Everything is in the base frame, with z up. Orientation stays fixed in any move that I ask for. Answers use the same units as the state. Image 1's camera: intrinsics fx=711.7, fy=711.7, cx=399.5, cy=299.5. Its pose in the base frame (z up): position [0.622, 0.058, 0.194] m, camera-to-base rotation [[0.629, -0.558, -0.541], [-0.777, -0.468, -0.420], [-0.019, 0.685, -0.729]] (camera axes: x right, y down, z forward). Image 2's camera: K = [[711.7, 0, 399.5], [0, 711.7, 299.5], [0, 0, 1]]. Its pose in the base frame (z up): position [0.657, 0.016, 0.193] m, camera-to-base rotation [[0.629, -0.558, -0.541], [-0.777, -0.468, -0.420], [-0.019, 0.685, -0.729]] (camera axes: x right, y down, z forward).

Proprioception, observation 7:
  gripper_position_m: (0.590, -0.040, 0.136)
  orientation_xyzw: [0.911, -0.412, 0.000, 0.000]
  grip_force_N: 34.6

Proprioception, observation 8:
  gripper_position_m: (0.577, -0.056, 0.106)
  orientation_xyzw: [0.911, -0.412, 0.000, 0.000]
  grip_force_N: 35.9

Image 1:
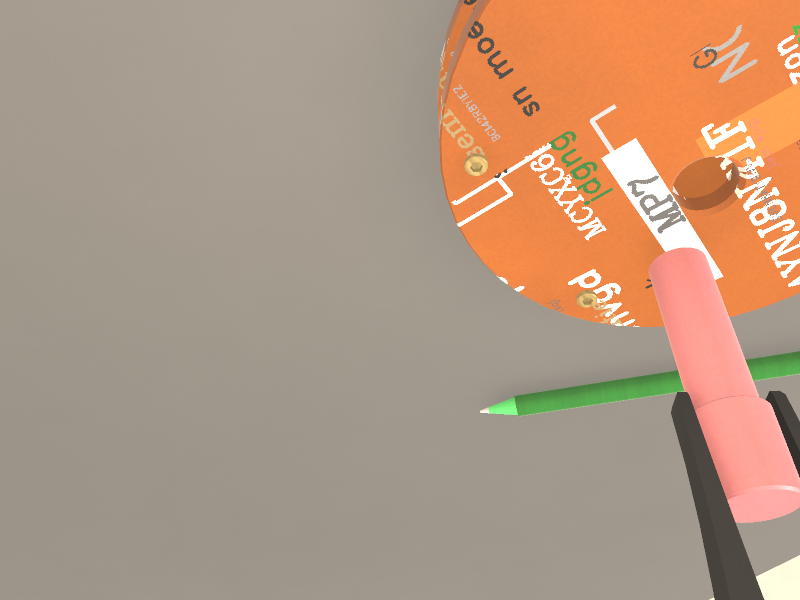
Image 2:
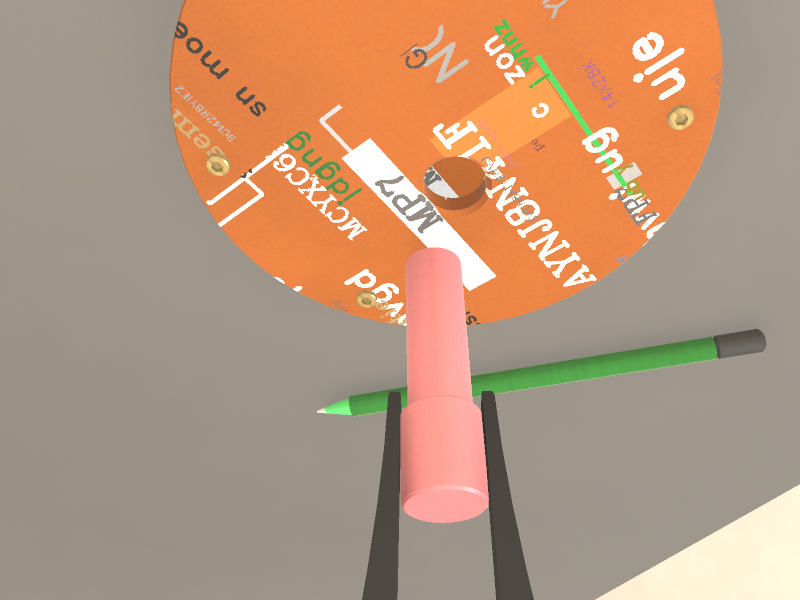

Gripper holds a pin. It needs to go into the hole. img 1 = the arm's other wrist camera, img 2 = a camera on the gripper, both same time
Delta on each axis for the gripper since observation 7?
(-0.013, -0.016, -0.030)
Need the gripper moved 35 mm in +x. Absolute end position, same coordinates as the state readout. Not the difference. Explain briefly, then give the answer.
Now at (0.577, -0.056, 0.106)
Move by (0.035, 0.000, 0.000)
x: 0.577 + 0.035 = 0.612
y: -0.056 + 0.000 = -0.056
z: 0.106 + 0.000 = 0.106
Answer: (0.612, -0.056, 0.106)
